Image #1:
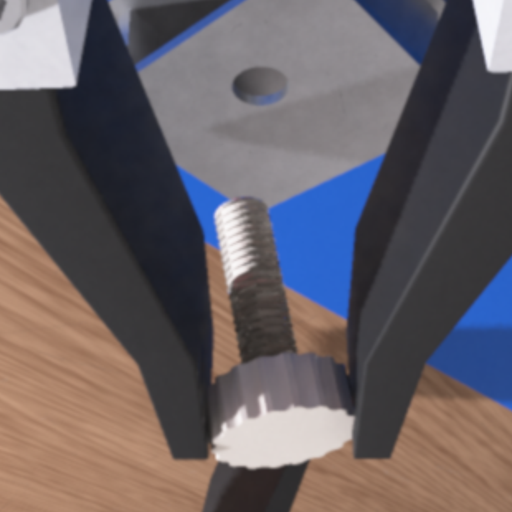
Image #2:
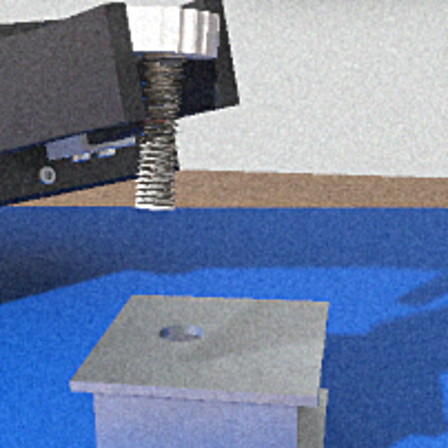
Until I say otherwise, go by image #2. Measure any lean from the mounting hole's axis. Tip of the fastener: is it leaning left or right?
Left.
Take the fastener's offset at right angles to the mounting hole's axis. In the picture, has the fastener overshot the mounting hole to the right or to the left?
It has overshot to the left.
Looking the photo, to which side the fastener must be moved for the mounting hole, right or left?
Right
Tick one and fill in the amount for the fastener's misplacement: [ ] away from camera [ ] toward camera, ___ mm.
Away from camera, 0.9 mm
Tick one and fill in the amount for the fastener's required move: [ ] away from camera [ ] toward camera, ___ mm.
Toward camera, 0.9 mm
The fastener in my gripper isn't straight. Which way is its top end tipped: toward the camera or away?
Away from the camera.
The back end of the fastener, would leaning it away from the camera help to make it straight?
No
